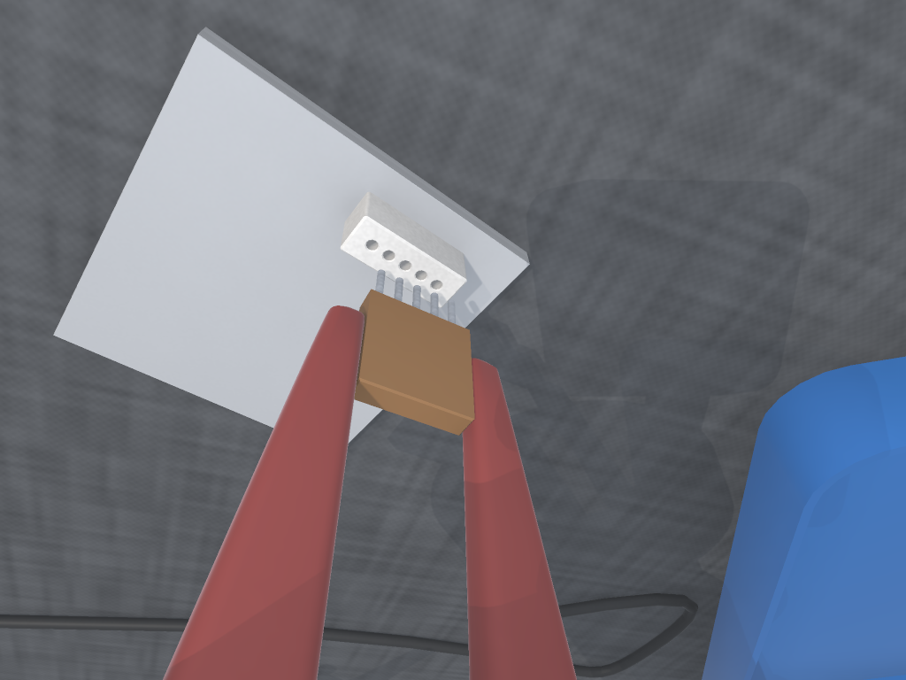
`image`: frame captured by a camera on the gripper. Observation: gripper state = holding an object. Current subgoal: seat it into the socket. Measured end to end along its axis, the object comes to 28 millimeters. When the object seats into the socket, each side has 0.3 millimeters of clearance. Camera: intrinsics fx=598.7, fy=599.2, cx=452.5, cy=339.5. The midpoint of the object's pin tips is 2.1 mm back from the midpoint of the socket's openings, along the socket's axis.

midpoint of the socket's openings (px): [405, 266]
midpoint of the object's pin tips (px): [417, 288]
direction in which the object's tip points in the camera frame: [-0.02, -0.68, 0.73]
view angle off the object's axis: 38 degrees
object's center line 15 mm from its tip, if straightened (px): [417, 343]
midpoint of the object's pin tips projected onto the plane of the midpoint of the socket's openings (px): [417, 281]
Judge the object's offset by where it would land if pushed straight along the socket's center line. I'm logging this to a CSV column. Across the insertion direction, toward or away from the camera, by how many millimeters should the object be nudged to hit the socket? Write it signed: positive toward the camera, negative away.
3.2
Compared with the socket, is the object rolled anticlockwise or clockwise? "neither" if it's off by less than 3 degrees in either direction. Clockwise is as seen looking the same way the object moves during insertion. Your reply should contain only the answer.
anticlockwise
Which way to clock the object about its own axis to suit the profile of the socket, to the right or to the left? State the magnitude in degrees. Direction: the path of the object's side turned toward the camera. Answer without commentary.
9 degrees right
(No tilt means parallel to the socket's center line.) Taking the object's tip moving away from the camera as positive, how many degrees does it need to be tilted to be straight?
3°
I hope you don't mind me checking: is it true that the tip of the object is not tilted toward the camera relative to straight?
No
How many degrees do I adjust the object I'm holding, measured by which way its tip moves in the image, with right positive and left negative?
-2°
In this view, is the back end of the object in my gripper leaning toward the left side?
Yes
